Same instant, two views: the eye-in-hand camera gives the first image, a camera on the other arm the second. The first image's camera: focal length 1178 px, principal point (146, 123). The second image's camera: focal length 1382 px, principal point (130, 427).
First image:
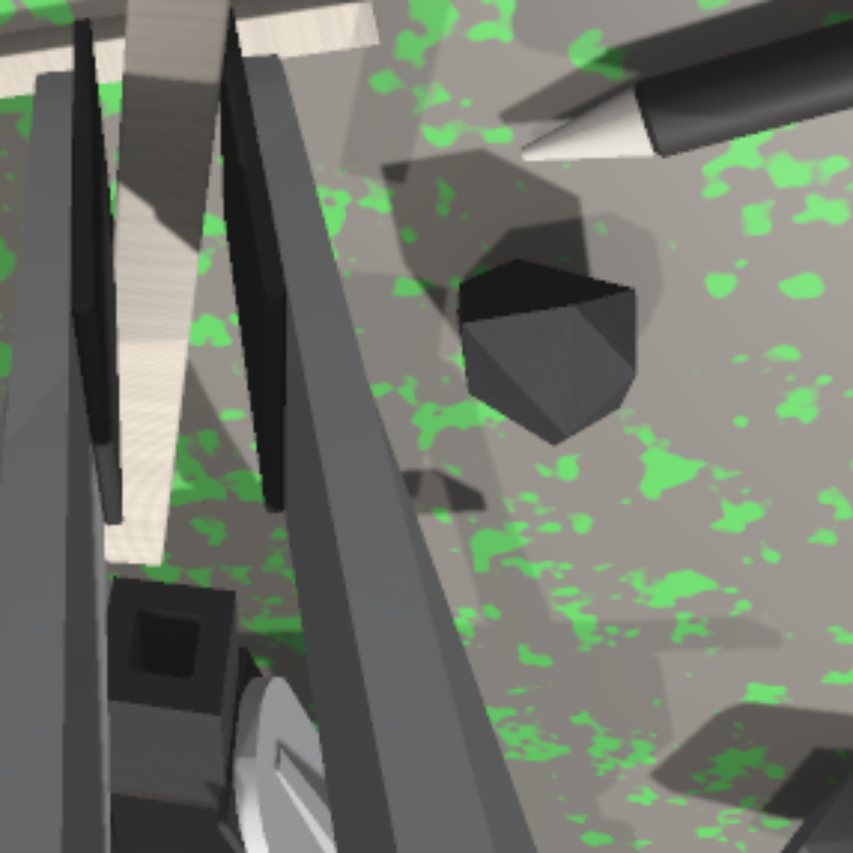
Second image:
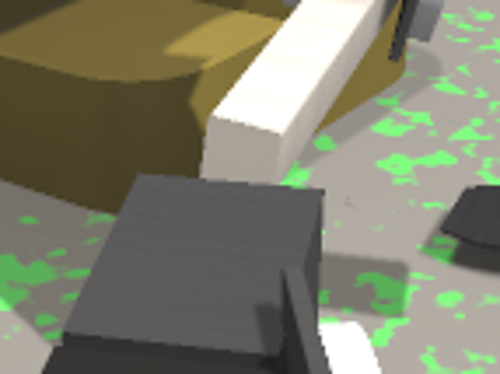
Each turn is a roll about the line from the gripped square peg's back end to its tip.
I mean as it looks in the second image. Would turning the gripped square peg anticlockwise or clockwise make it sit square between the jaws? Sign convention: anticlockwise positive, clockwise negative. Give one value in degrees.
-5.3
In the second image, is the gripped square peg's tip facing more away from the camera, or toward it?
toward
